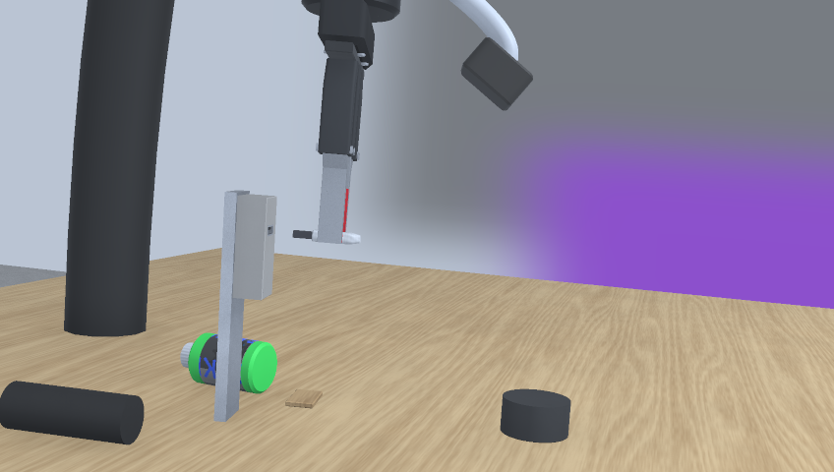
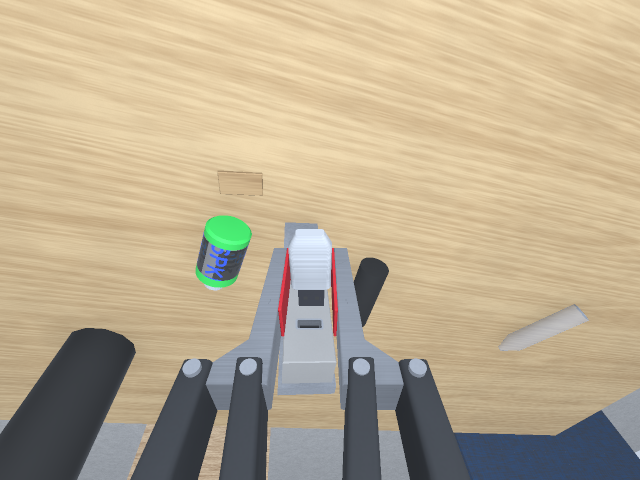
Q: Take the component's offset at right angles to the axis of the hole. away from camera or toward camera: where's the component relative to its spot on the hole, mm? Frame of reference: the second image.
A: away from camera, 0.9 mm

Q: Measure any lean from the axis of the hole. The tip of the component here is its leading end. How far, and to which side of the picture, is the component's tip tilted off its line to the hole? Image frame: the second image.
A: 5° to the right

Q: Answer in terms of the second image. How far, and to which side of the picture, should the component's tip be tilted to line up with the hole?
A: 5° to the left

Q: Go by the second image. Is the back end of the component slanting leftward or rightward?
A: It slants leftward.
